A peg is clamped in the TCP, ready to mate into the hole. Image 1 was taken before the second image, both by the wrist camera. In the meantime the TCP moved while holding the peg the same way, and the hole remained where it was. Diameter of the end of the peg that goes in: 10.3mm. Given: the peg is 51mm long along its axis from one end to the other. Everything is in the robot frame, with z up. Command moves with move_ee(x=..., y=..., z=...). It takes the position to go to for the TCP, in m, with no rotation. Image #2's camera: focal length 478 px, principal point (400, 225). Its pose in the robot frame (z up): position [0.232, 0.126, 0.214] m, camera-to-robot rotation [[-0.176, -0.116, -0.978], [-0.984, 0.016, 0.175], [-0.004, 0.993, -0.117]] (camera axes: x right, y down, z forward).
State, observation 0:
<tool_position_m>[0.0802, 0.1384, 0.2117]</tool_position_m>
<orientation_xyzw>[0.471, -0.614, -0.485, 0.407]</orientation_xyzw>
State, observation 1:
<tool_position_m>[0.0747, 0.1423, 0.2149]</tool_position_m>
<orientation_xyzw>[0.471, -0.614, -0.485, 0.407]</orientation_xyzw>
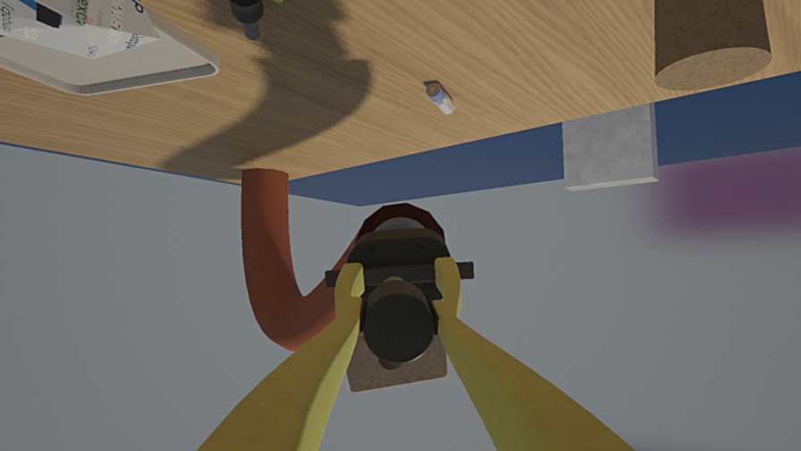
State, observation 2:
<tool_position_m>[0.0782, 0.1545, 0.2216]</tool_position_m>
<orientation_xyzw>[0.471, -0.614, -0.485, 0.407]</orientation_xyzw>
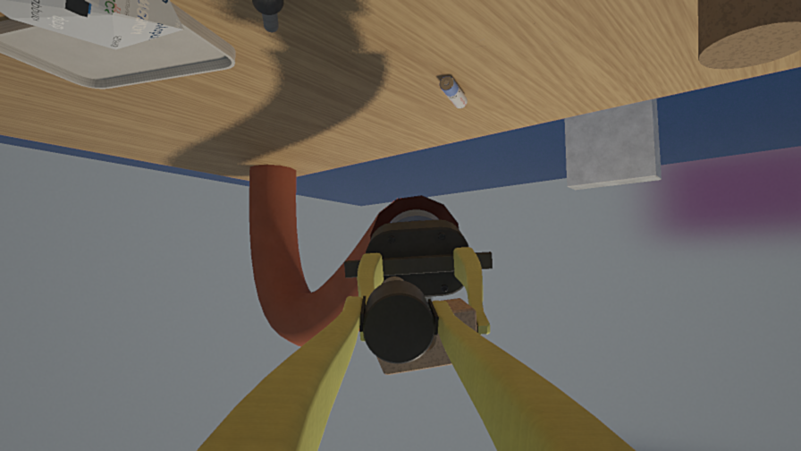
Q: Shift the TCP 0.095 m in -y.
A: move_ee(x=0.0782, y=0.0595, z=0.2216)
